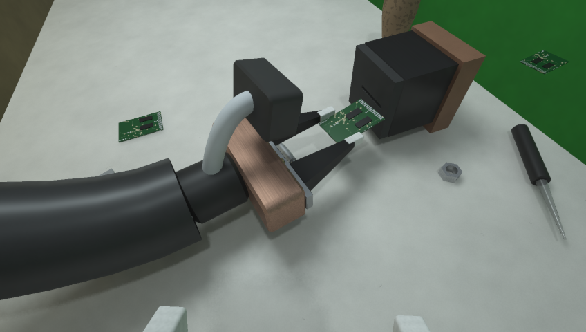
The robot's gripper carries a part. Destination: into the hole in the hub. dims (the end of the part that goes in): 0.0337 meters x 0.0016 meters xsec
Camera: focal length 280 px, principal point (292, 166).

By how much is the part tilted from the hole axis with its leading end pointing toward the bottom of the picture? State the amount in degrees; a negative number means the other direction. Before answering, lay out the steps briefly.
Leading end at (372, 108)
30 mm back along its center line: (346, 124)
If it were straight, that would be at (343, 117)
The difference has a component of 7.5 px toward the bottom of the picture
At about 1.11 px/mm, that's 7.5 / 1.11 = 6.8 mm
Its rear end leans asin(6.8 / 30) = 13° that way, so its leading end points toward the top of the picture
Answer: -13
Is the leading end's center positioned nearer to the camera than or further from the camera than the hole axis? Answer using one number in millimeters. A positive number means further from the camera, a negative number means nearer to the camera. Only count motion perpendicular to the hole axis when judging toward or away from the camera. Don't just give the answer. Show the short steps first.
Leading end at (372, 108), hole at (371, 96)
Gap along the axis ≈ 7.0 mm
Pushed straight in, it lands at (379, 106)
Its miss has a component of 5.4 px nearer to the camera
Scale that way ≈ 0.55 px/mm
Offset = 5.4 / 0.55 = 9.8 mm
Answer: -9.8
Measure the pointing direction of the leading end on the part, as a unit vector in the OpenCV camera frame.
[0.85, -0.51, 0.15]
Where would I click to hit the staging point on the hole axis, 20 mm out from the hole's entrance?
(352, 102)
